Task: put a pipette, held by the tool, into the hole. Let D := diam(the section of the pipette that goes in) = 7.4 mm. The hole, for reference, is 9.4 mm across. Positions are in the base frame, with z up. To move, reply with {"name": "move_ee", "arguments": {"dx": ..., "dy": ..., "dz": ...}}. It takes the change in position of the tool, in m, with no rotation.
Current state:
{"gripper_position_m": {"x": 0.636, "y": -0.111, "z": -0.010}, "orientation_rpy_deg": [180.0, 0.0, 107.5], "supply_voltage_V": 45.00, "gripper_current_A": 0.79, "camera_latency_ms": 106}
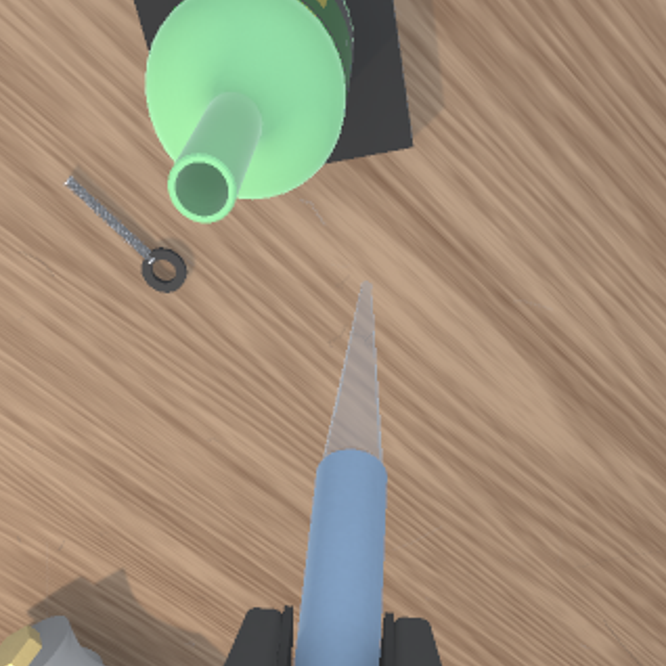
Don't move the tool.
{"name": "move_ee", "arguments": {"dx": 0.000, "dy": 0.000, "dz": 0.000}}
